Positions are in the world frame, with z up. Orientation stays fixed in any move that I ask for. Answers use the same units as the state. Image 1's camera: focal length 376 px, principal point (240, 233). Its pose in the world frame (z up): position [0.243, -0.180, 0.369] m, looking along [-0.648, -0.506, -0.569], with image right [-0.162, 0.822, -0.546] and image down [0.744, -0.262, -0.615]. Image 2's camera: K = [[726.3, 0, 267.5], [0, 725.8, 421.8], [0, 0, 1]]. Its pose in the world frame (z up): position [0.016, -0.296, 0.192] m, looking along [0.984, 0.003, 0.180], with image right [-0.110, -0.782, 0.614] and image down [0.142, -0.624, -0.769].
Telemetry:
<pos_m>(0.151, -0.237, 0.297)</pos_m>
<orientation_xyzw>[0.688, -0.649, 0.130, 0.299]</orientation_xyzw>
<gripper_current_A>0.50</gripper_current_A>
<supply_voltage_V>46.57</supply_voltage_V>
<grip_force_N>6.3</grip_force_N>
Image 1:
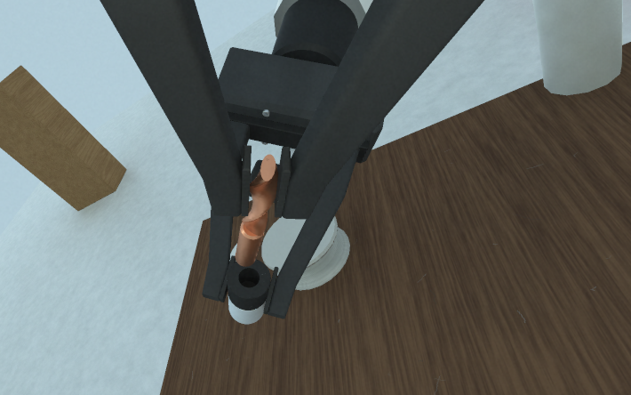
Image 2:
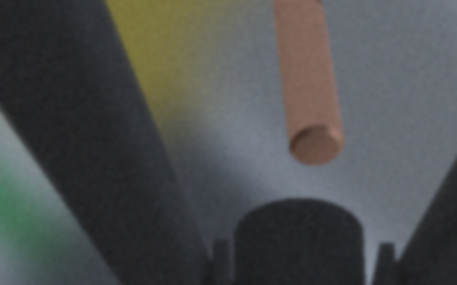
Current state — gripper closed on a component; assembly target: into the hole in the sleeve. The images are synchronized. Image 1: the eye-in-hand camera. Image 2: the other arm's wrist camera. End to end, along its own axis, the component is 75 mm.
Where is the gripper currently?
(0.151, -0.237, 0.297)

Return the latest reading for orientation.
[0.688, -0.649, 0.130, 0.299]

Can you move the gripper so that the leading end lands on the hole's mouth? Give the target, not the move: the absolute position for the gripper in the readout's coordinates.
(0.151, -0.244, 0.282)
